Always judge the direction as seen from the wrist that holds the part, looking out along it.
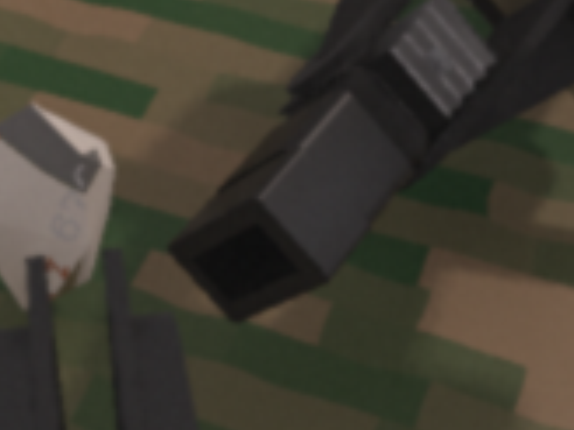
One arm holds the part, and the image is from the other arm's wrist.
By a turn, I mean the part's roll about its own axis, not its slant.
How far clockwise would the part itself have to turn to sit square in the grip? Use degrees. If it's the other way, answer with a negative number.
0
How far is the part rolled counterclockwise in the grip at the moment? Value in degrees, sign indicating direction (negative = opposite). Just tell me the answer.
0
